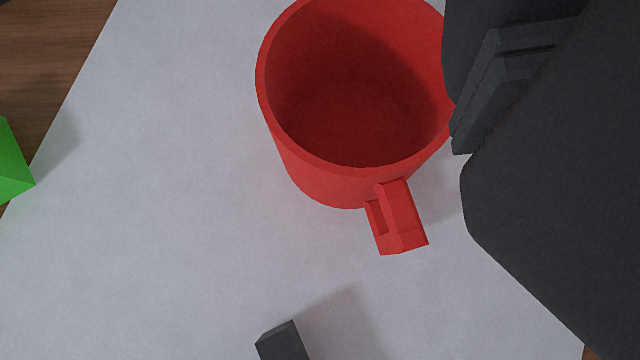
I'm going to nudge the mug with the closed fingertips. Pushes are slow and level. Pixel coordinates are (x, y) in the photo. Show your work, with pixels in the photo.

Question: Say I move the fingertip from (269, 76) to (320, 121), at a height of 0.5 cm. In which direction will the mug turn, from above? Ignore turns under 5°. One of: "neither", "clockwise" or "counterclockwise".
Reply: Center of mass: (355, 131)
The line of the push goes through the center of mass.
That leaves almost no lever to turn it.
Answer: neither
